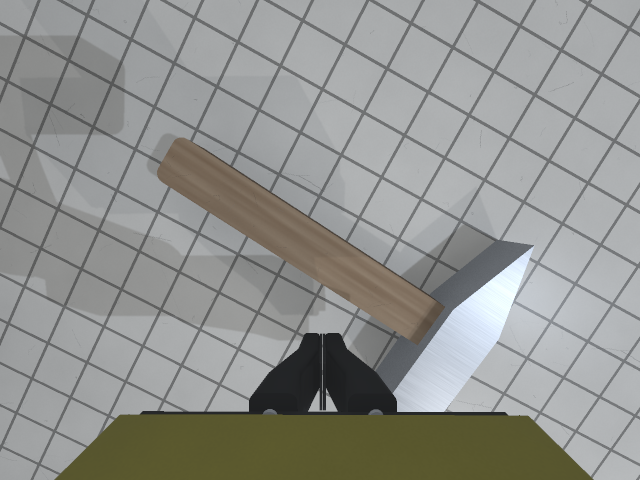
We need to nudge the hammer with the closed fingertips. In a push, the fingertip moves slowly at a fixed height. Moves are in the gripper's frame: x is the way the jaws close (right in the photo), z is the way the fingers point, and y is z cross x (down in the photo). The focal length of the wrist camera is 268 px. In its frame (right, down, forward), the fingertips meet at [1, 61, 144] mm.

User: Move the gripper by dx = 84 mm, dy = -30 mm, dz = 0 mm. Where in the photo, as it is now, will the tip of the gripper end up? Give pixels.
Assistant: [482, 298]

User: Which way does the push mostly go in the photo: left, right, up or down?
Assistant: right

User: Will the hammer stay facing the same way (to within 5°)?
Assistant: No.
